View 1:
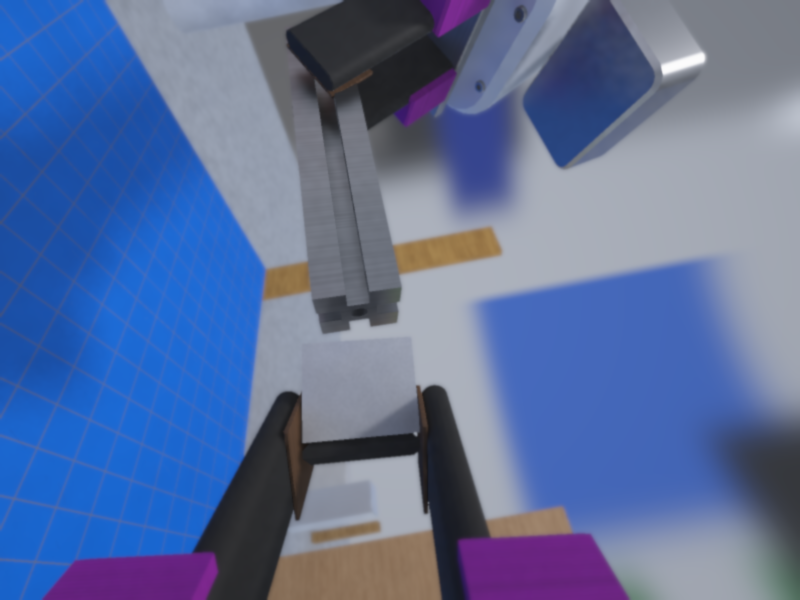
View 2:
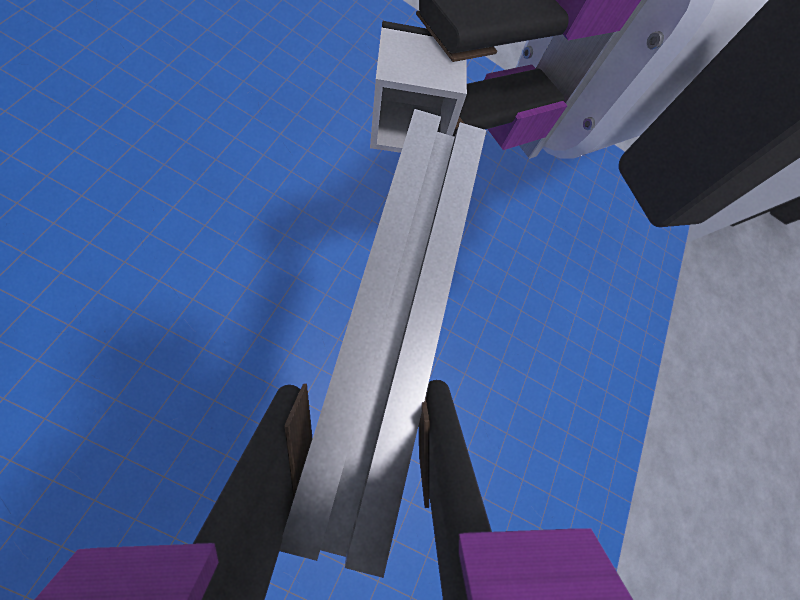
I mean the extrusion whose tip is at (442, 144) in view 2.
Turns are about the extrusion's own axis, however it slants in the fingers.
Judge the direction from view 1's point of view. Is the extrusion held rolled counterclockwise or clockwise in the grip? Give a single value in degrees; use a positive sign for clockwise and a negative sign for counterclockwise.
-6

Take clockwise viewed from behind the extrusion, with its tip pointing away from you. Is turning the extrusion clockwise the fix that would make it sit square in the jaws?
no

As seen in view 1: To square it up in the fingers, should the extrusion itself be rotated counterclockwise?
no

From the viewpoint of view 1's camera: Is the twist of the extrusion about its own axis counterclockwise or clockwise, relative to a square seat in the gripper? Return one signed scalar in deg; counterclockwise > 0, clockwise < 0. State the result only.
6
